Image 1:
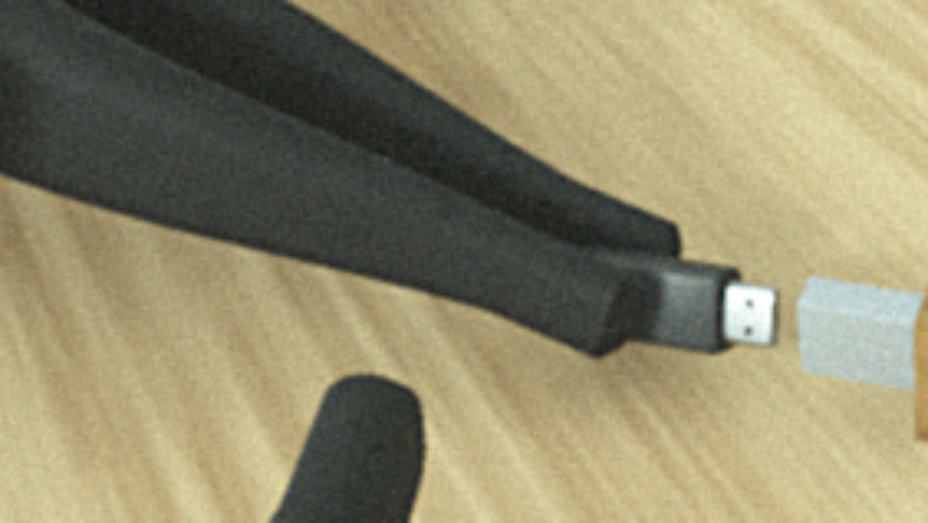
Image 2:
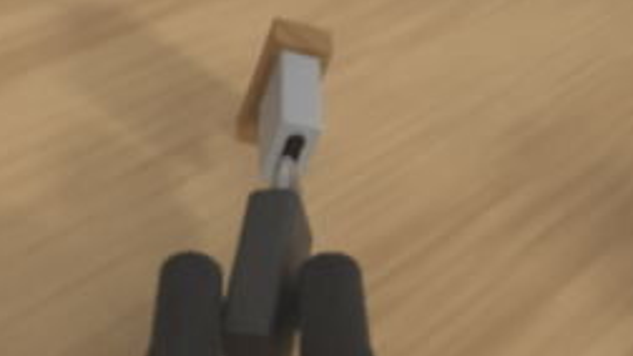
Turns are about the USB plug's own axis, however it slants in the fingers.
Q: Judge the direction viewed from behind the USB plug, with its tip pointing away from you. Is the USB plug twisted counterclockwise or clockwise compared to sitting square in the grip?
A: counterclockwise
